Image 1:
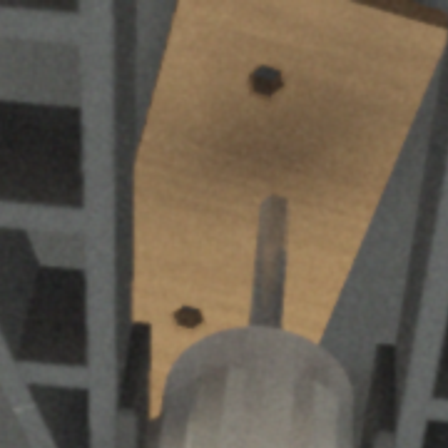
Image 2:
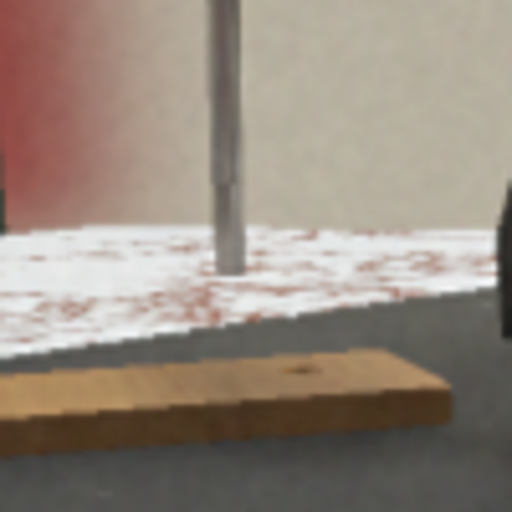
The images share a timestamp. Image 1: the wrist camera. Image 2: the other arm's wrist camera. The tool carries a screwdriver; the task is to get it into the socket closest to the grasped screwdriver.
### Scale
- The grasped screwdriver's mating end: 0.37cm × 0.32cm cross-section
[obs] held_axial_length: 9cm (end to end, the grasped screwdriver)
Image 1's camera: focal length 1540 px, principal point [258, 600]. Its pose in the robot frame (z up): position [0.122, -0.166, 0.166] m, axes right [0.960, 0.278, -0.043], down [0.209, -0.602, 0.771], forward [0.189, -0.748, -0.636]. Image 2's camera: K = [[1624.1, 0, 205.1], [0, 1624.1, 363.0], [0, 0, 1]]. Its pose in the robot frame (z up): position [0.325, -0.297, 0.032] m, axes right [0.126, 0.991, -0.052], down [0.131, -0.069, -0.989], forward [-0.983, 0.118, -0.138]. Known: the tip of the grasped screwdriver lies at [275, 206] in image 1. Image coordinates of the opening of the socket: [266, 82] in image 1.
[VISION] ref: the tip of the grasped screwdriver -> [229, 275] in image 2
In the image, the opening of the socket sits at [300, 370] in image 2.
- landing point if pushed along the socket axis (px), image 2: [235, 380]

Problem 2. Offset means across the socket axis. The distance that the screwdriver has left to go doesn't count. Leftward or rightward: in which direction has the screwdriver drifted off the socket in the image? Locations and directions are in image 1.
Rightward

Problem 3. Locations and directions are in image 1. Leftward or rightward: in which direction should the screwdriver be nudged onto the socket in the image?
Leftward
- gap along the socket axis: 12 mm

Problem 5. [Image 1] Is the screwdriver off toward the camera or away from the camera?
away from the camera
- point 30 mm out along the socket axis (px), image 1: [255, 241]
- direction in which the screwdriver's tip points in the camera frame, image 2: [0.03, 0.99, 0.11]
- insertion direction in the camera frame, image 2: [0.05, 0.99, 0.14]

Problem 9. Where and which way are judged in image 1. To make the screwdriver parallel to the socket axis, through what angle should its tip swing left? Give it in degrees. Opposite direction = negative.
+1.0
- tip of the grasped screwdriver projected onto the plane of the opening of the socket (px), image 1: [278, 148]
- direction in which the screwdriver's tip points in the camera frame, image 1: [0.06, -0.75, 0.66]

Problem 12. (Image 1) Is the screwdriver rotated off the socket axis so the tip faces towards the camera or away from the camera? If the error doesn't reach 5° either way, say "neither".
neither

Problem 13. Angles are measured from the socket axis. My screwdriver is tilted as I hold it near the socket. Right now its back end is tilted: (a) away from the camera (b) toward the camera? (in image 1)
b
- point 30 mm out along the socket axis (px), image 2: [288, 104]
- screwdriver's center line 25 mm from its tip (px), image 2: [224, 44]
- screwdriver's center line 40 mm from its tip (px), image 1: [255, 437]
